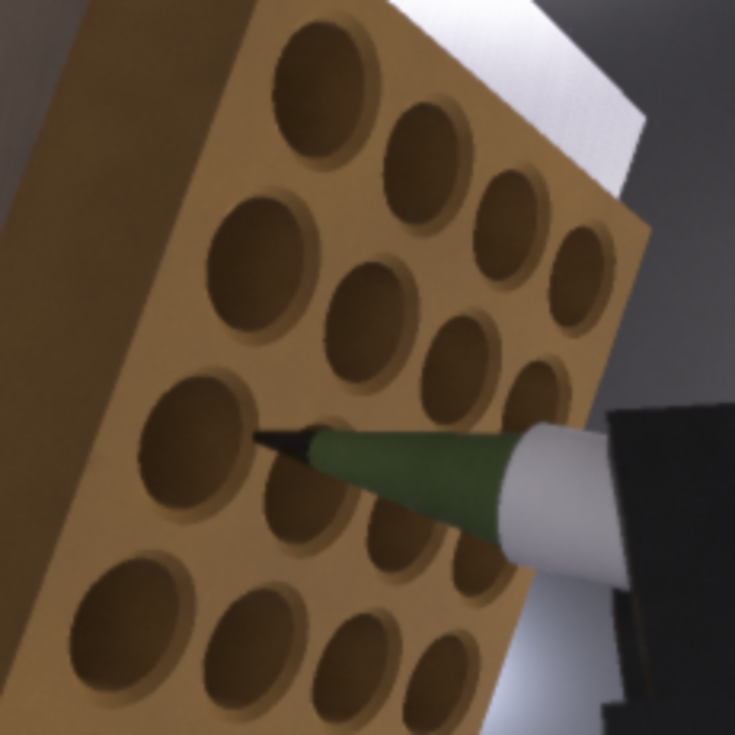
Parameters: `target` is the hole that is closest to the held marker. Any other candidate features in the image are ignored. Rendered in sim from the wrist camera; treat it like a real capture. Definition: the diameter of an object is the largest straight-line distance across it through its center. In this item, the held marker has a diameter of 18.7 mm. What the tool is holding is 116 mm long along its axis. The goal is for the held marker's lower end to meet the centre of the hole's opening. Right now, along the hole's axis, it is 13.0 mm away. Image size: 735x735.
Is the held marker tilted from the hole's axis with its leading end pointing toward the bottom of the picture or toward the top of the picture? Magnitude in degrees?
Down, 5°
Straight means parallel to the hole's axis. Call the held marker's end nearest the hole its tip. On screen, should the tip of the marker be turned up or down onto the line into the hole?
up
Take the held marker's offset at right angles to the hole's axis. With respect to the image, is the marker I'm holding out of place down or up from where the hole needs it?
up
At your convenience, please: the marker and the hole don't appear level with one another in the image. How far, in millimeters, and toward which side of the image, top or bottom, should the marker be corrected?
Toward the bottom, 3.8 mm
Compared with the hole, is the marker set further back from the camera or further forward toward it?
Further forward
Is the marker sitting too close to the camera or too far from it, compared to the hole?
Too close
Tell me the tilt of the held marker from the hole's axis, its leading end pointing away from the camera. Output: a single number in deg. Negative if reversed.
-7
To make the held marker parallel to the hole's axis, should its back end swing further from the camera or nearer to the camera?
Nearer
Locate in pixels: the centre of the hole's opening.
(200, 446)
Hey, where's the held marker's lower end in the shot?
(256, 436)
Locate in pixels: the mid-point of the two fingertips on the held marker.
(686, 511)
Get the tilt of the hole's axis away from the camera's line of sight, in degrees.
46°
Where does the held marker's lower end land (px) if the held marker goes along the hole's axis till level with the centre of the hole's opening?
(193, 416)
